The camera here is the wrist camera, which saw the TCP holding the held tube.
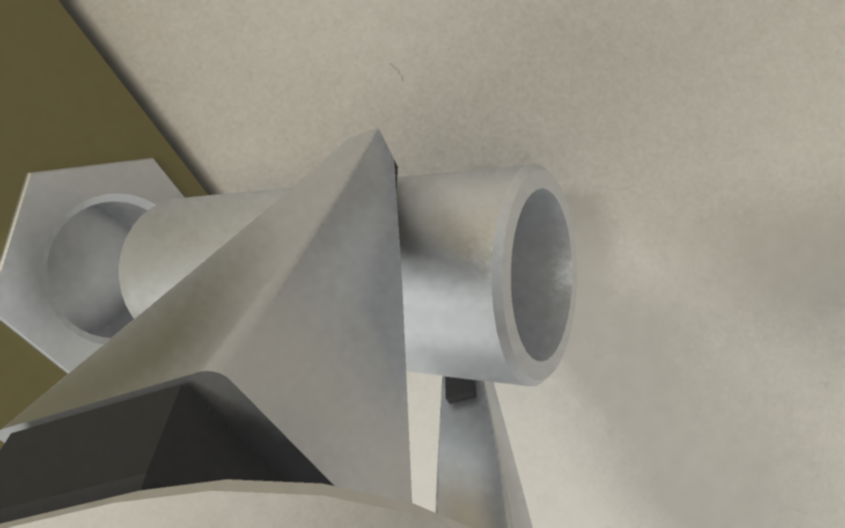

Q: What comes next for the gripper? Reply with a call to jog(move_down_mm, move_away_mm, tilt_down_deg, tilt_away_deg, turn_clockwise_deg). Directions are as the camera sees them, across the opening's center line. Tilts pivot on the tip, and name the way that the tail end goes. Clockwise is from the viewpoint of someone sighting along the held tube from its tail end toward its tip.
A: jog(-0.1, -0.1, 0, 0, 0)

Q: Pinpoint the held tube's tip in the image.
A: (190, 270)

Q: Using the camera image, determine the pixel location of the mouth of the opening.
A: (124, 269)

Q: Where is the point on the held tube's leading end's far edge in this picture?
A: (247, 271)

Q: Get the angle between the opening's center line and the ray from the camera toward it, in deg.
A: 30°

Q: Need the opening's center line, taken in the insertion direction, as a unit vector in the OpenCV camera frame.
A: [-0.85, 0.00, 0.53]

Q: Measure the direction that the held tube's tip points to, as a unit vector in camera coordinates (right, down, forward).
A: [-0.85, 0.00, 0.53]

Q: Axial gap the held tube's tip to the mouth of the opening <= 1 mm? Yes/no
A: No

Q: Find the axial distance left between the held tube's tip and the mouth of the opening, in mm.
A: 28.5 mm

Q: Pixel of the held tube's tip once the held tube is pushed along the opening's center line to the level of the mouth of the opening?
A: (125, 270)
